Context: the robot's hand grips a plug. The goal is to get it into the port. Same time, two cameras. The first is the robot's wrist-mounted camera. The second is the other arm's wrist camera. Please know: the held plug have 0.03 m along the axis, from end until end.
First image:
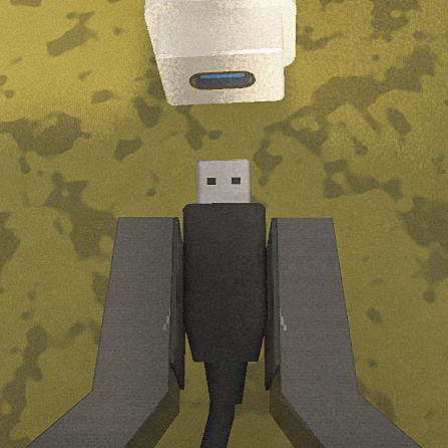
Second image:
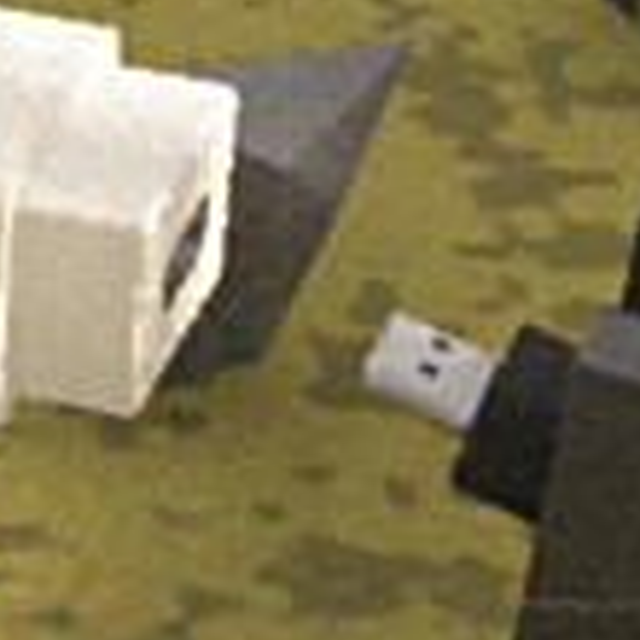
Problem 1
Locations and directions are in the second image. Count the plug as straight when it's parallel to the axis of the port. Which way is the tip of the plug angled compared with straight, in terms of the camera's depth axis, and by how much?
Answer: Toward the camera, 8°

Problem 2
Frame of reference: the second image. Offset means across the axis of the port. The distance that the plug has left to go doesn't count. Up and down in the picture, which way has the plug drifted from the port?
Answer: Down

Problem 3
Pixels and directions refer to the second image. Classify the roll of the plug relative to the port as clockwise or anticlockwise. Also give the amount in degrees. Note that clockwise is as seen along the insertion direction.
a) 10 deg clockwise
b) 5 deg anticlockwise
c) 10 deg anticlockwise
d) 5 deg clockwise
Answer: d

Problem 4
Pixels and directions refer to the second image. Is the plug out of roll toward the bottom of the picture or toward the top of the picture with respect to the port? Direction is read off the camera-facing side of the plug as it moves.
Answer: Up

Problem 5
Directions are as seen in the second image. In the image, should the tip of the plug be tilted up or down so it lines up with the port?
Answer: down

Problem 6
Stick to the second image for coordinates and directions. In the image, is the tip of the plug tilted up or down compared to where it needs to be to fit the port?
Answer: up

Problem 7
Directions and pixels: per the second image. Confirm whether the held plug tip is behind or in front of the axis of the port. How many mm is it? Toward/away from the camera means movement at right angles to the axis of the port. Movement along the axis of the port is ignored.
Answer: 2 mm behind
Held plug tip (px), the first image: [223, 161]
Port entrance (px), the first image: [222, 80]
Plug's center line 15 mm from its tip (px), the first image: [224, 260]
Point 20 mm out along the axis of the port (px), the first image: [221, 198]
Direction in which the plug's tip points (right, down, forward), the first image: [-0.01, -0.99, 0.13]
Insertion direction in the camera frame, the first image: [0.02, -0.92, 0.39]
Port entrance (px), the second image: [186, 252]
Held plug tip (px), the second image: [374, 350]
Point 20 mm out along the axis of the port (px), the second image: [522, 317]
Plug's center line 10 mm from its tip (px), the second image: [530, 423]
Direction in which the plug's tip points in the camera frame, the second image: [-0.90, -0.43, 0.07]
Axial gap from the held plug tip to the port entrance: 12 mm
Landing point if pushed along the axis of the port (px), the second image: [180, 311]
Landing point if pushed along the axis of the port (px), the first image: [224, 95]

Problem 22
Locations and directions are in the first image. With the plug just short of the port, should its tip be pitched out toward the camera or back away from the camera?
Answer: Back away from the camera

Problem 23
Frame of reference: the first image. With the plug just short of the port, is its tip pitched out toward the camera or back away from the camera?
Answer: Out toward the camera
